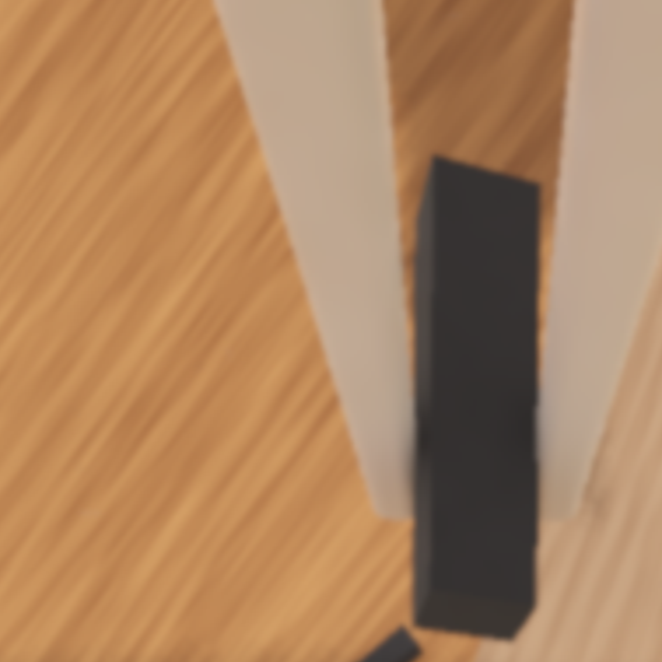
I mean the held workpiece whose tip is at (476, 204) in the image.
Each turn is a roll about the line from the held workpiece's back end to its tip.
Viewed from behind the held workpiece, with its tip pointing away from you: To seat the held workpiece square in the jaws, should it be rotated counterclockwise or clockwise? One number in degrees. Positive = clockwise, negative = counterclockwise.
-15
